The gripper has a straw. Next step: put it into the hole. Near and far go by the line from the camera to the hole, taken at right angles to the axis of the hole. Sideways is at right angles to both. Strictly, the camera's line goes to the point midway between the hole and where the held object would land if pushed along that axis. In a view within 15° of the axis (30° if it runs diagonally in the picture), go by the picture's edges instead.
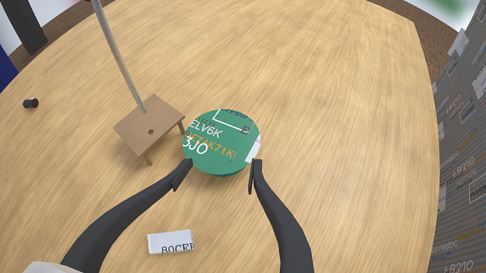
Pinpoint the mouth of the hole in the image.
(150, 132)

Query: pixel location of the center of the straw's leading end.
(144, 111)

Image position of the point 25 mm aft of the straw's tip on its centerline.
(134, 91)

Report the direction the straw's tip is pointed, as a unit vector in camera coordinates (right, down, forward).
[0.01, 0.54, 0.84]

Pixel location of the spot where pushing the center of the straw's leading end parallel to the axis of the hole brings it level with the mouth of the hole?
(154, 131)
